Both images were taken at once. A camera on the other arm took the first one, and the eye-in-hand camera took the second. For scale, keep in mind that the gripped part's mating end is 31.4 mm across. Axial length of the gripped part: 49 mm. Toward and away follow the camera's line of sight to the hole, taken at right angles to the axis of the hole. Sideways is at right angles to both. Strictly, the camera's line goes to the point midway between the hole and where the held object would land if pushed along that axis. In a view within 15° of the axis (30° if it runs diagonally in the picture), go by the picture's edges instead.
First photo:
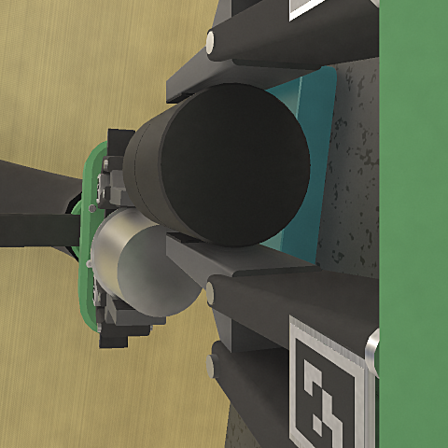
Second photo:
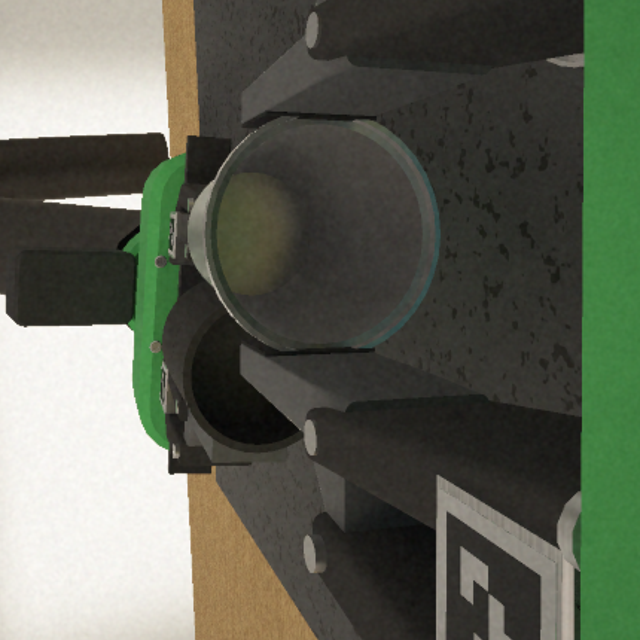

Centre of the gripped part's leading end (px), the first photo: (162, 270)
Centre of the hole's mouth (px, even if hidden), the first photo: (180, 169)
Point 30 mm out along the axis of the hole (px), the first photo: (158, 171)
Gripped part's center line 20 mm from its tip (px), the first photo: (152, 262)
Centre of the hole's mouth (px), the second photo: (262, 373)
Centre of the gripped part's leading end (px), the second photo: (251, 233)
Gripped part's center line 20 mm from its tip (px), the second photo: (276, 233)
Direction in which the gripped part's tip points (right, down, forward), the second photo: [-0.25, -0.01, 0.97]
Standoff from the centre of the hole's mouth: 3.4 mm
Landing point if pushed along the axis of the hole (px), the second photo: (248, 233)
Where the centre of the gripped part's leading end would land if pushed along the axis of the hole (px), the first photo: (165, 272)
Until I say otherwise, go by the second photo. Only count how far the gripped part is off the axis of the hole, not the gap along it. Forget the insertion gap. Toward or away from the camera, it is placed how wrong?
Too much toward the camera
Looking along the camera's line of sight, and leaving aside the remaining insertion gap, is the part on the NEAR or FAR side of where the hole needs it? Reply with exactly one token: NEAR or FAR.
NEAR
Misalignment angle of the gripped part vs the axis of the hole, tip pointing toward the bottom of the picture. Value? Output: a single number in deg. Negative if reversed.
3
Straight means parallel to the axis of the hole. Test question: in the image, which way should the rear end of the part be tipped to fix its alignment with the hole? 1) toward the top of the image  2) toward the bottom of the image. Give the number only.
2
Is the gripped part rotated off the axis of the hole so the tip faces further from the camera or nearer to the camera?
Nearer
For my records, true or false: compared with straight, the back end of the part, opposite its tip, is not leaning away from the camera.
False
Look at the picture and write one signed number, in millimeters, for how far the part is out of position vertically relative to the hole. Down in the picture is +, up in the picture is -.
-28.8 mm
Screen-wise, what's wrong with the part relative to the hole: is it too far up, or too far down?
It's too far up on the screen.
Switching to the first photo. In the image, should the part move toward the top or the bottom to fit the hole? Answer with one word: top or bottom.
top
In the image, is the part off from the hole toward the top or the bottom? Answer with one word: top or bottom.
bottom
